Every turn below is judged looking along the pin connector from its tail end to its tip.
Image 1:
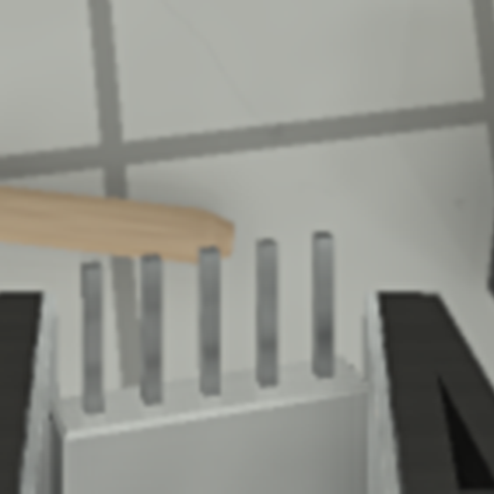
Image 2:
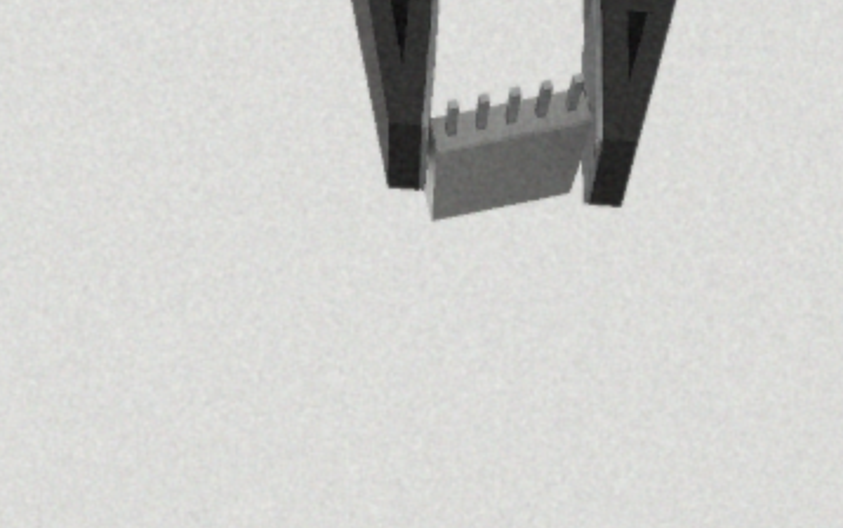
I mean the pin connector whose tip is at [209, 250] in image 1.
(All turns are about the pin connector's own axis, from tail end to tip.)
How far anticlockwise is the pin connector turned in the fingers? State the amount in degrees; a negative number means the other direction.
-17
